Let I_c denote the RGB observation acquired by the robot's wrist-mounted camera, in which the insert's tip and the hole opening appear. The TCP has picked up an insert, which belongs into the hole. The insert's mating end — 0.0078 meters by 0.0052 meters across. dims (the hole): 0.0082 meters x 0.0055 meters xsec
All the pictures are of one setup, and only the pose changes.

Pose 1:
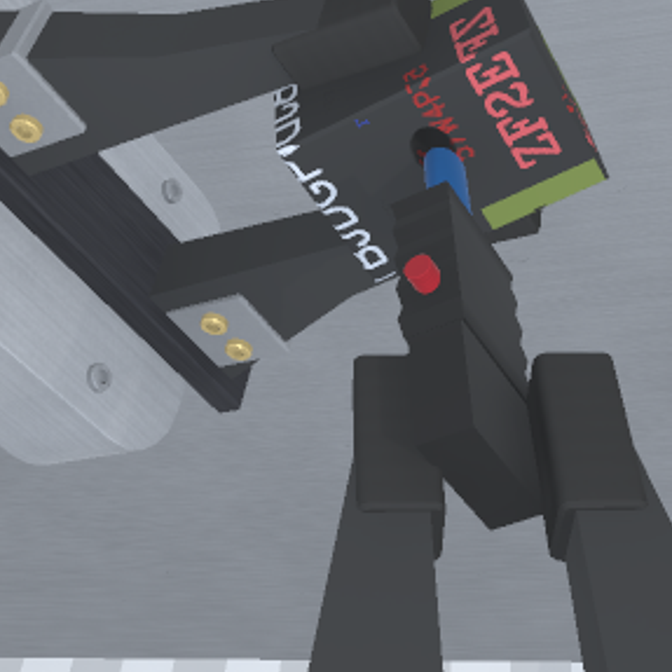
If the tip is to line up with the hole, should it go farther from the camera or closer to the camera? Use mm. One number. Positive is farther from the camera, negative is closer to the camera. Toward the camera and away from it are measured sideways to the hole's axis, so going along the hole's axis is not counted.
-3.0

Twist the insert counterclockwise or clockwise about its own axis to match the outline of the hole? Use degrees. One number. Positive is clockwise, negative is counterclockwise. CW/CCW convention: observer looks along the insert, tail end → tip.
1

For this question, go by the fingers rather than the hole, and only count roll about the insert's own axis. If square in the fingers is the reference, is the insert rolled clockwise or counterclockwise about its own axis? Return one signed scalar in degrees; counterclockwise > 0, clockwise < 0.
30
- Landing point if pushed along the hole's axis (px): (444, 164)
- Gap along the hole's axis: 0.3 mm

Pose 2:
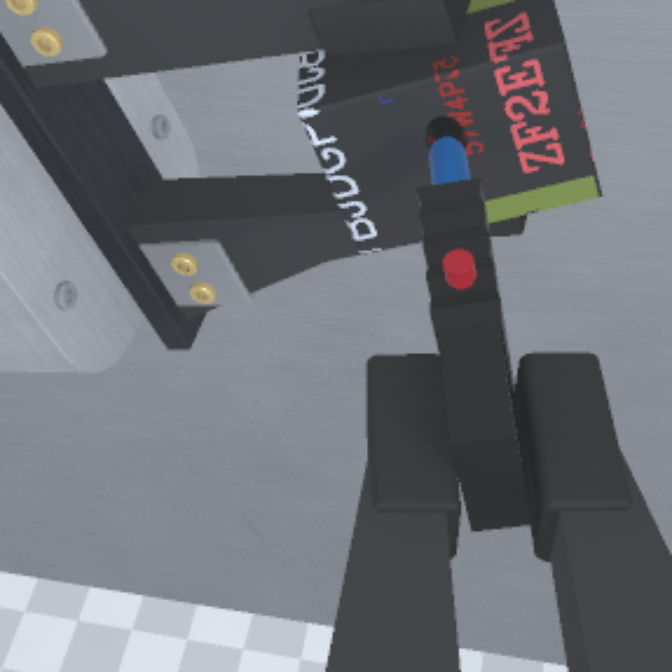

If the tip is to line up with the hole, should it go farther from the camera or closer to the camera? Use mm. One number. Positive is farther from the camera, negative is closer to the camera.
1.5

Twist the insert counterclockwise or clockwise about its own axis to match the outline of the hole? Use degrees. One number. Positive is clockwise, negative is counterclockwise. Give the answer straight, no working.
-7

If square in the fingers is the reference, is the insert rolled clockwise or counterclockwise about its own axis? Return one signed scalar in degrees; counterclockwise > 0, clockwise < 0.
11
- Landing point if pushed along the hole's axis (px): (444, 131)
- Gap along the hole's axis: 5.5 mm

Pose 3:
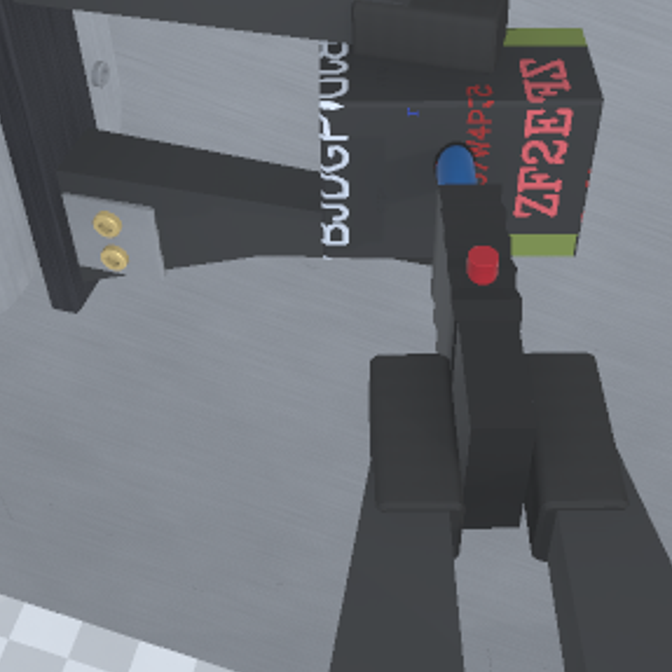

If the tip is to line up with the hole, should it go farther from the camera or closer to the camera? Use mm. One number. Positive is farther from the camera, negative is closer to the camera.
0.0

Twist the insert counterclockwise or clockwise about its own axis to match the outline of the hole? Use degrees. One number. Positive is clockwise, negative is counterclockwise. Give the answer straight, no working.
0

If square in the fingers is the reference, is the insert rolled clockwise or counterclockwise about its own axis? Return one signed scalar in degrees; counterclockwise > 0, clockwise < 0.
0
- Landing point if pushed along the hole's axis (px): (454, 165)
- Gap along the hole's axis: 0.1 mm

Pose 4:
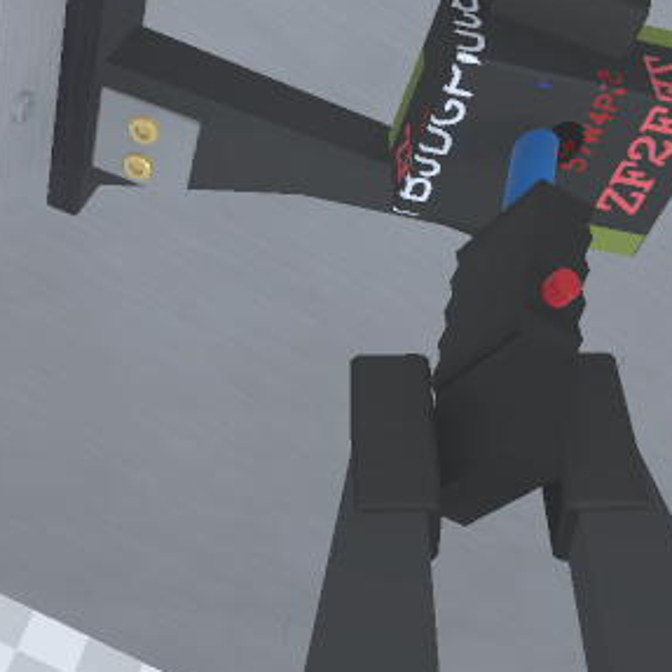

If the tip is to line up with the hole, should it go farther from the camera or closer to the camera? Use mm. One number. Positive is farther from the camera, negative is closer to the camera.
2.7

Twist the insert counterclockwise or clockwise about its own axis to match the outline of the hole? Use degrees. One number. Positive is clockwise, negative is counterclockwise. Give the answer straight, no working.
-13

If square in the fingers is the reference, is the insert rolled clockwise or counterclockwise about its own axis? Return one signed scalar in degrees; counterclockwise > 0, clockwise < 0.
-28
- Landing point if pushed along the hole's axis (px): (533, 136)
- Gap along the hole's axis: 2.0 mm

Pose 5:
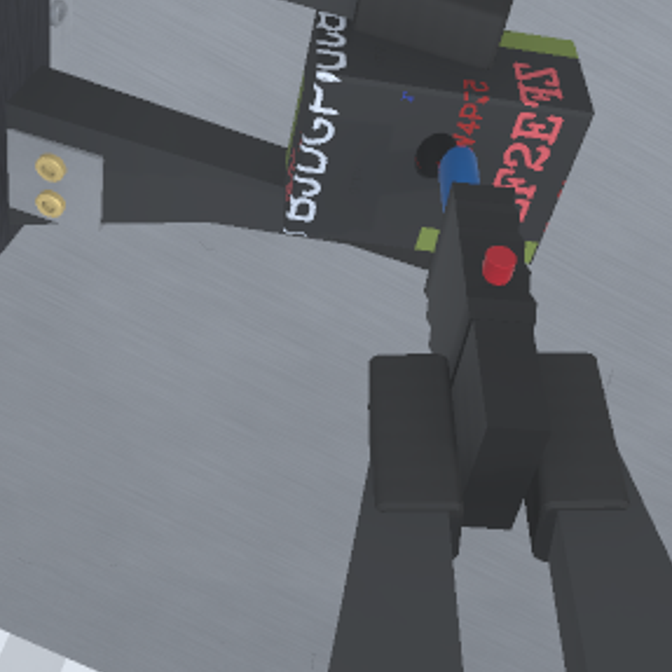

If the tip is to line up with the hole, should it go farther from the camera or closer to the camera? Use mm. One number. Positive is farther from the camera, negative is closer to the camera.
-2.0

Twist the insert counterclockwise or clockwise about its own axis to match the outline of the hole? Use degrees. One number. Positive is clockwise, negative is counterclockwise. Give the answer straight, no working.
3

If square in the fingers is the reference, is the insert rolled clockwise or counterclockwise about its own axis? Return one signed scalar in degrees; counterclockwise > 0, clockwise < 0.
-8
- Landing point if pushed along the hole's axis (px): (457, 165)
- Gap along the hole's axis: 0.1 mm

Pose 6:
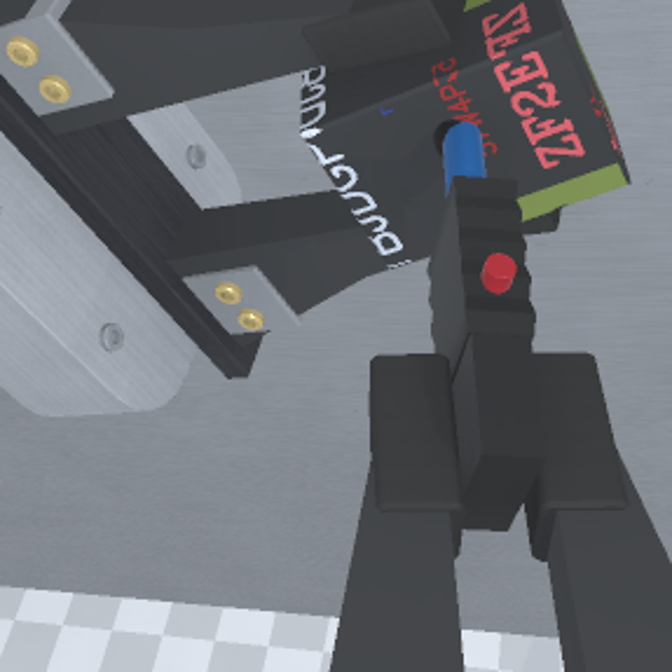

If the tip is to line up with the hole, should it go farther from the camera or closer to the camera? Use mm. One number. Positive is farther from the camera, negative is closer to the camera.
1.5

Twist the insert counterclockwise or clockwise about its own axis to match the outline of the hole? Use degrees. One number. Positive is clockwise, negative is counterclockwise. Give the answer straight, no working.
-33

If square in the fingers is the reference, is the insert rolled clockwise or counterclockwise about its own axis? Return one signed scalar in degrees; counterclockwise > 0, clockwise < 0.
-6
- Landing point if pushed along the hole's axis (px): (461, 134)
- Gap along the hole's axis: 1.4 mm

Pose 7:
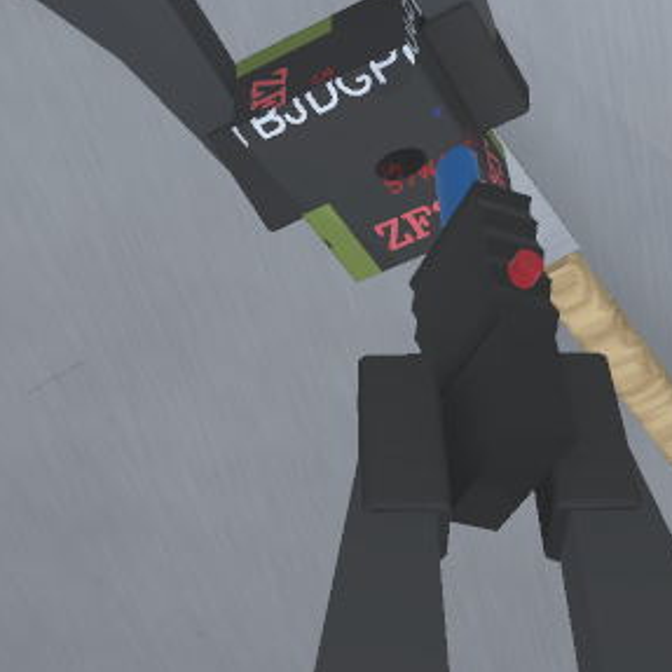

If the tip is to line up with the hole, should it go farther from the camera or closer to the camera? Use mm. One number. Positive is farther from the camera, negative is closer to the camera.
8.2

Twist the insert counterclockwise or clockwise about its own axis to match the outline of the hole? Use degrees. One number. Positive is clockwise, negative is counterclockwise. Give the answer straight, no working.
38

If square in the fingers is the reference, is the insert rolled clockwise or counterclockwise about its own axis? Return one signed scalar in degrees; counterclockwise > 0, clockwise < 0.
-23
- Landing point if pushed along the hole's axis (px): (447, 116)
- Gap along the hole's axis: 11.4 mm

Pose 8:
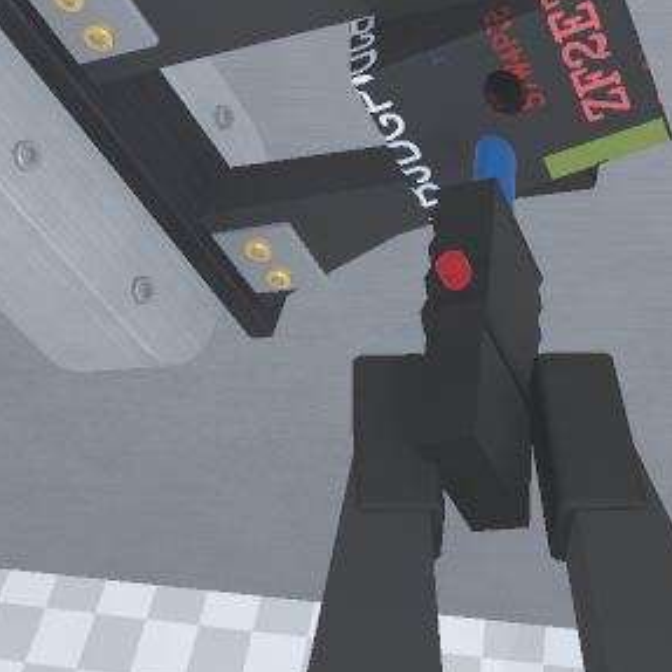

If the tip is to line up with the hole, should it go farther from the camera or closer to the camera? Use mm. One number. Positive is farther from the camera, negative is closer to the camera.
-4.5

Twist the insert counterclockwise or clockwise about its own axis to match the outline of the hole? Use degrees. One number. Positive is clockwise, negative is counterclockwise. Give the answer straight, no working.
-1

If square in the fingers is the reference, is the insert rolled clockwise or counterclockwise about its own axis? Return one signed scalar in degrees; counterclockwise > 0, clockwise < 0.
23
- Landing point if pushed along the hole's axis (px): (490, 122)
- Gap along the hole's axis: 7.1 mm
